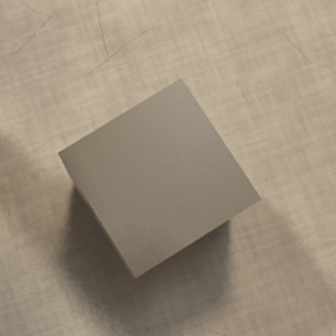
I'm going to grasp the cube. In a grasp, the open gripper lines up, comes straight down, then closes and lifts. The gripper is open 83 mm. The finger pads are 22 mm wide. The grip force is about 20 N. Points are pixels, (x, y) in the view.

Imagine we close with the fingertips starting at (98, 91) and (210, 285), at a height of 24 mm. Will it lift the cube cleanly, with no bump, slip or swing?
Yes.
